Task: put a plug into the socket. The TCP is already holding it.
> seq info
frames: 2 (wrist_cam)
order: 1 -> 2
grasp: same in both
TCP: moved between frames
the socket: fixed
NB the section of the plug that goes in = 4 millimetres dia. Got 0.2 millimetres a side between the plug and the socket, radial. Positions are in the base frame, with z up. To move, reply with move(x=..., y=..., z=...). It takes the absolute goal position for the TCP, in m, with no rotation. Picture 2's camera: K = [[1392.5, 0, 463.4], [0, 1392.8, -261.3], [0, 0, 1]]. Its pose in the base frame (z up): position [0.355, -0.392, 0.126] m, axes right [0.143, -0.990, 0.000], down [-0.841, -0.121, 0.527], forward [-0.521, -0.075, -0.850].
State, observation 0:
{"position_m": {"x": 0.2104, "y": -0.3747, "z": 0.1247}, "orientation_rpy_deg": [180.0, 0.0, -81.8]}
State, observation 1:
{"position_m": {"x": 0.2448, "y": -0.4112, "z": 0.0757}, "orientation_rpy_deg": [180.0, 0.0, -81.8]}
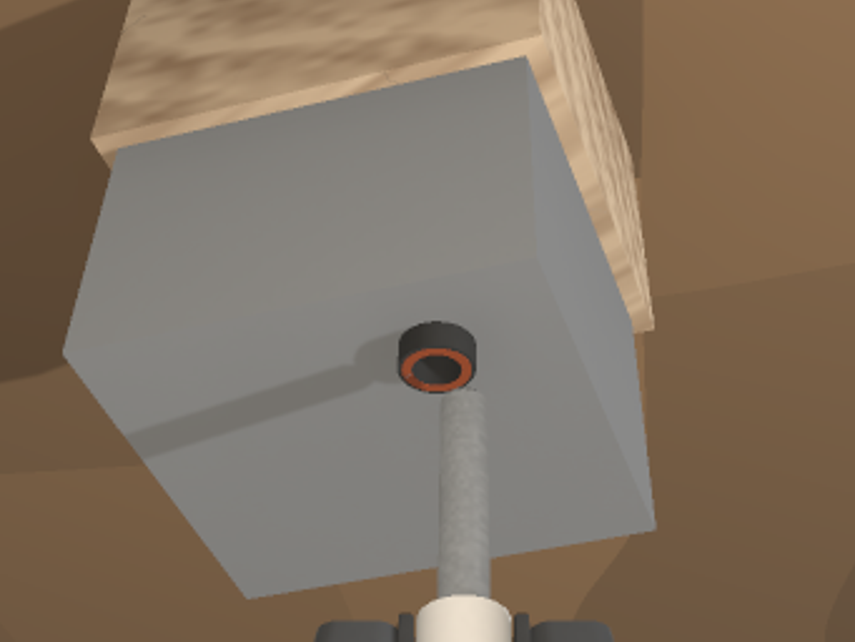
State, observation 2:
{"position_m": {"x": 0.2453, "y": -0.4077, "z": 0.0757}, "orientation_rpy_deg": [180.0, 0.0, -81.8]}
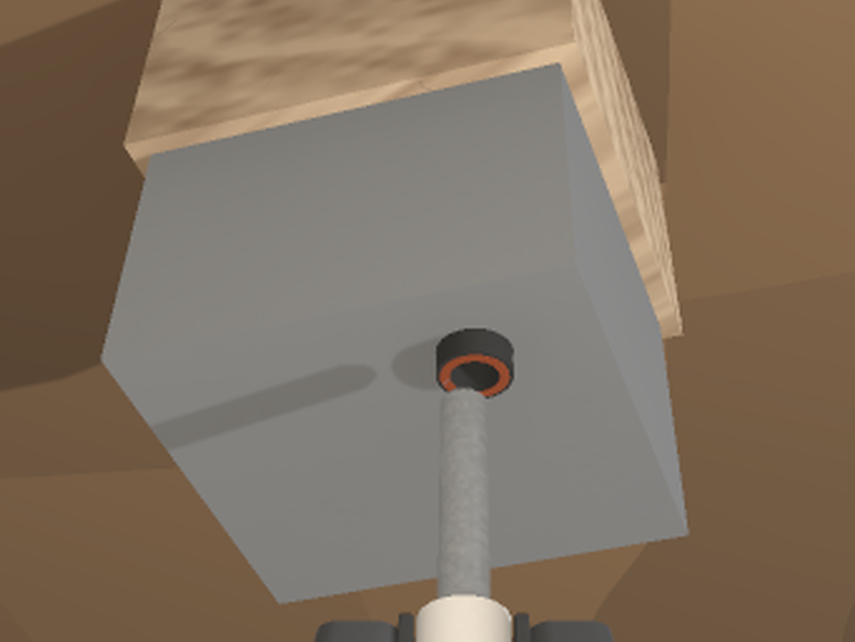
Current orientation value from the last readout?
[180.0, 0.0, -81.8]
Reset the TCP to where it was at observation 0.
move(x=0.2104, y=-0.3747, z=0.1247)
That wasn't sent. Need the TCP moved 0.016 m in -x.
move(x=0.2293, y=-0.4077, z=0.0757)
